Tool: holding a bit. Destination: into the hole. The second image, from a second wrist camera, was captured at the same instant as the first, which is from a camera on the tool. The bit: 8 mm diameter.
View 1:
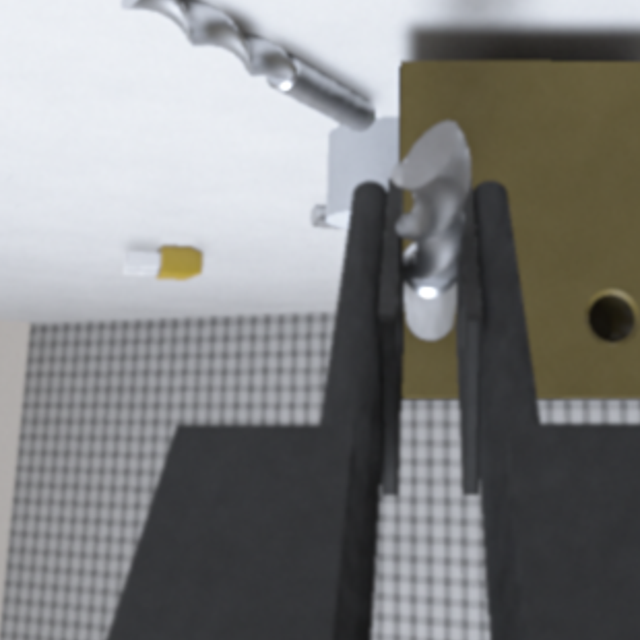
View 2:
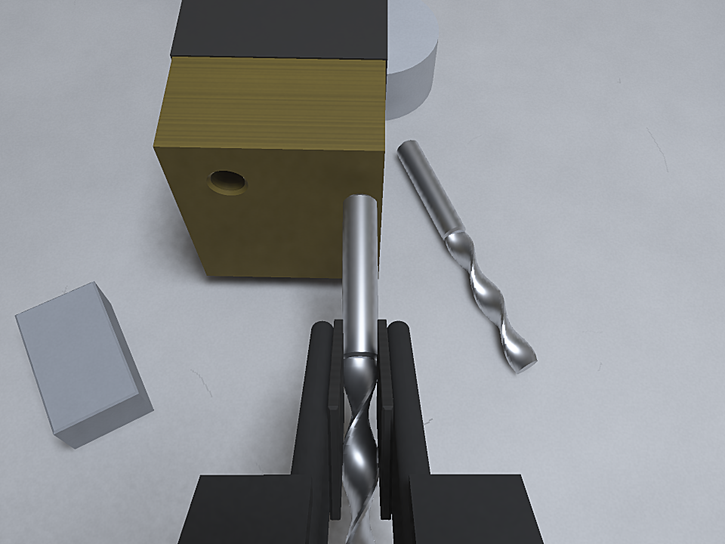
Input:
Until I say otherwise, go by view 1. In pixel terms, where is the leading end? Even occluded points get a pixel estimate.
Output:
[430, 316]
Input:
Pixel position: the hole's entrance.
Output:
[612, 318]
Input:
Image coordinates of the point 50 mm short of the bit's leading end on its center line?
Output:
[430, 246]
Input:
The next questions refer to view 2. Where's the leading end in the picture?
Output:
[359, 200]
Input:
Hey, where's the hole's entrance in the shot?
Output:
[227, 183]
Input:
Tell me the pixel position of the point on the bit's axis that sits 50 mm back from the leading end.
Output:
[360, 412]
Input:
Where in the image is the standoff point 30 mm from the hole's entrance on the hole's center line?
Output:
[211, 295]
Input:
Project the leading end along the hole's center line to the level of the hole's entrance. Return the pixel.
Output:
[360, 185]
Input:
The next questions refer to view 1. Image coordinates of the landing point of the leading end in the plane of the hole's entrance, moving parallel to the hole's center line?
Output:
[430, 318]
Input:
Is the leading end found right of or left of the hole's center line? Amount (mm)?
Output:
left, 31.9 mm
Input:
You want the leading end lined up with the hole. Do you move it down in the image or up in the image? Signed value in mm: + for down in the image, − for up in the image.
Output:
-0.2
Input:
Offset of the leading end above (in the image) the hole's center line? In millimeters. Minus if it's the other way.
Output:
-0.2
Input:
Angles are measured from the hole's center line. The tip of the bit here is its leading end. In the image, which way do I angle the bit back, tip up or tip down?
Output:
Tip up
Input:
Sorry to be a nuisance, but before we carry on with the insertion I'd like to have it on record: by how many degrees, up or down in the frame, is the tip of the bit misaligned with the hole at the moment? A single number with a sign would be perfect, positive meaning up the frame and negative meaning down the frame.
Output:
-6°
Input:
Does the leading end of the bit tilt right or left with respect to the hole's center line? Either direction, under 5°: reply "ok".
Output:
ok
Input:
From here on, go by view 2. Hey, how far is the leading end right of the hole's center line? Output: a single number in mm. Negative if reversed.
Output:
+31.6
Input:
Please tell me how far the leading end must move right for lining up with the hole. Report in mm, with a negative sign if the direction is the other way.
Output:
-31.6
